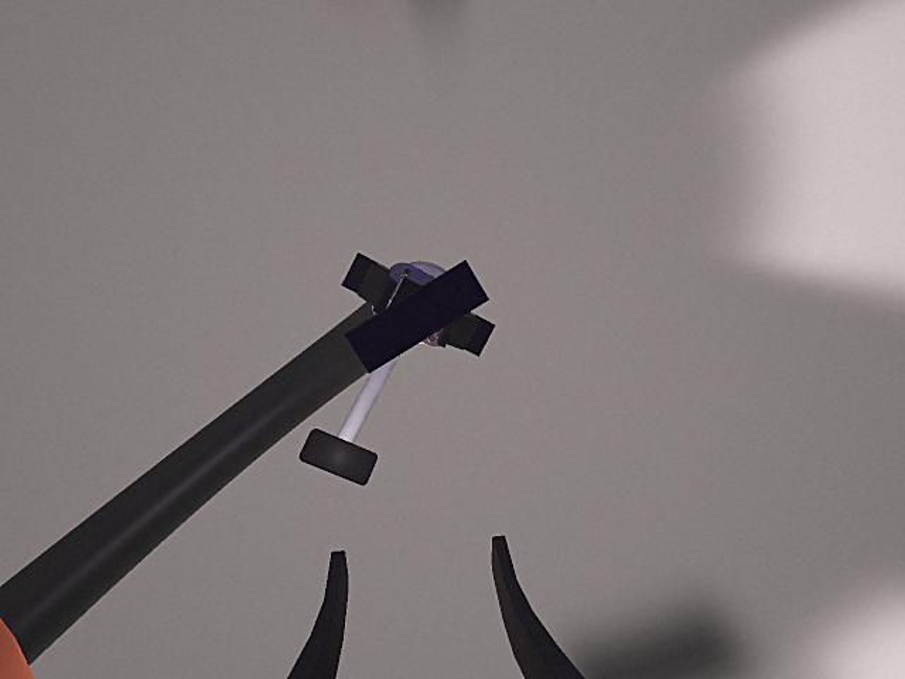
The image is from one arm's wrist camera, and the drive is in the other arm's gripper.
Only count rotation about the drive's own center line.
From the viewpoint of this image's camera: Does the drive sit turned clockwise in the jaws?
Yes
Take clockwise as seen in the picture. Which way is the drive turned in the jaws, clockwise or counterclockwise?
Clockwise
